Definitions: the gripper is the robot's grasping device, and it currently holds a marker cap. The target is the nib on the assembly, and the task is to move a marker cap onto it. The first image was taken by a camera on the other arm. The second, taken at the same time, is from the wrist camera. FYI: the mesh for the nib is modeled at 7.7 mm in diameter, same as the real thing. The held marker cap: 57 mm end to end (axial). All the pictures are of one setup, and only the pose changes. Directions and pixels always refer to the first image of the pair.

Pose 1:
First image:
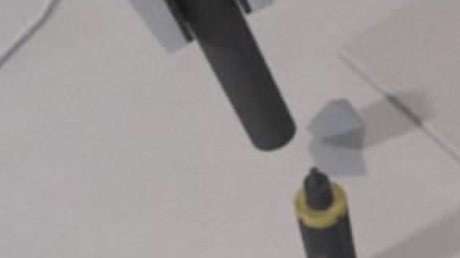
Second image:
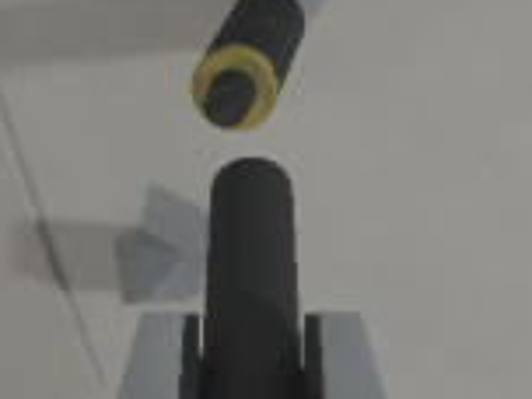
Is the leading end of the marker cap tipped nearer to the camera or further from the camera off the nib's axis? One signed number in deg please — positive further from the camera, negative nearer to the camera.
-6

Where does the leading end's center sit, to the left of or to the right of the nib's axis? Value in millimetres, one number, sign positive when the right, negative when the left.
-8
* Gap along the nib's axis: 10 mm

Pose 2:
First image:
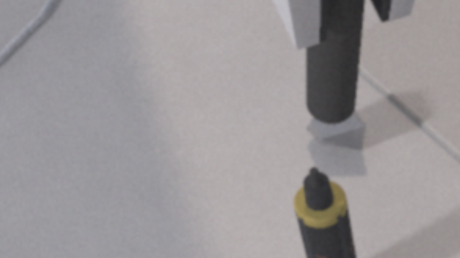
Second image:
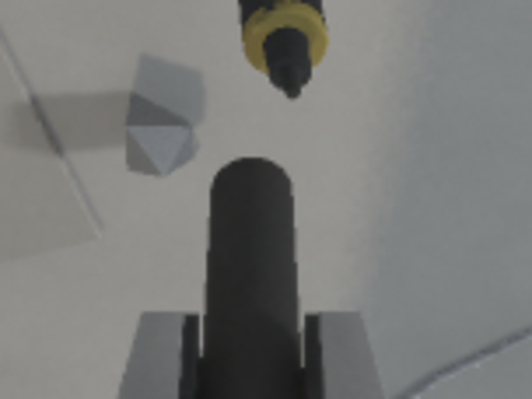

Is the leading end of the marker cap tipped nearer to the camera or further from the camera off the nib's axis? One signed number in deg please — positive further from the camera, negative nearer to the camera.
11

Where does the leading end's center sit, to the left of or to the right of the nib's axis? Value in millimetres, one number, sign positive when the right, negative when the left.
7
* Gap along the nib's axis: 20 mm

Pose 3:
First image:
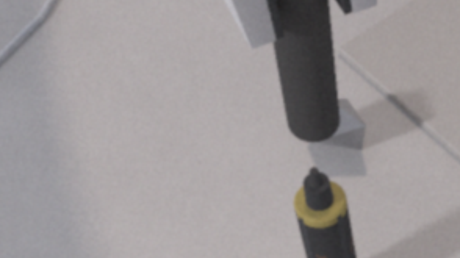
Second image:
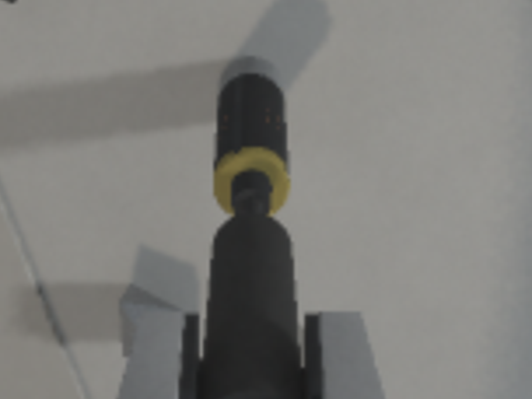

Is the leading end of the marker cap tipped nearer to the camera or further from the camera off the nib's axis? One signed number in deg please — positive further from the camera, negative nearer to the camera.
7

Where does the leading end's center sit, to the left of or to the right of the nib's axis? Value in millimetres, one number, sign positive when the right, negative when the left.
2
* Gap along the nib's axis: 31 mm

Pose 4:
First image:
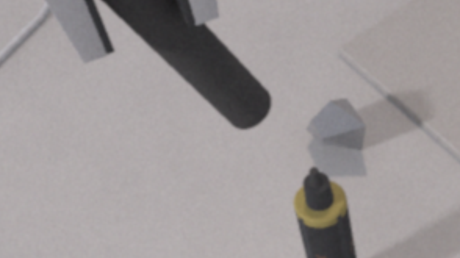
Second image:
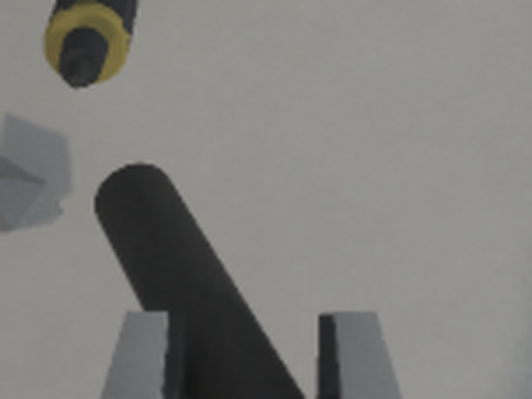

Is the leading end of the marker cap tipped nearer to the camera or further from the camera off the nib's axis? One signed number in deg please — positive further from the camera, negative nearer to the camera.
3

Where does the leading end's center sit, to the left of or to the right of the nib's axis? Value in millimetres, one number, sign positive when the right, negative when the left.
-12
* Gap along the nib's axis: 20 mm

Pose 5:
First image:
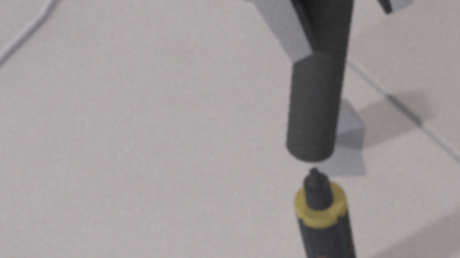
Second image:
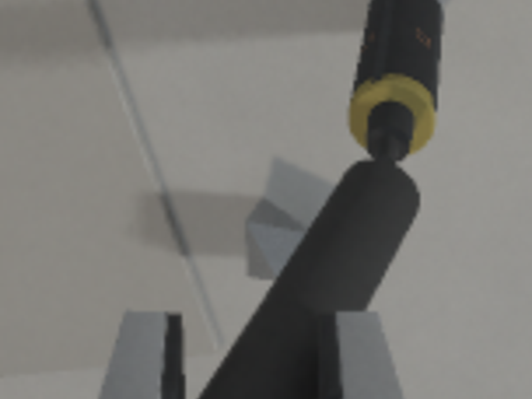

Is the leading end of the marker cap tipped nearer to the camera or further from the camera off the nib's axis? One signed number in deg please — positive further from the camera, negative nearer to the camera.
-4

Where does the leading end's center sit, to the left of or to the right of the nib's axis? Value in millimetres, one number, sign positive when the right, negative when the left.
0
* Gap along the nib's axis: 11 mm
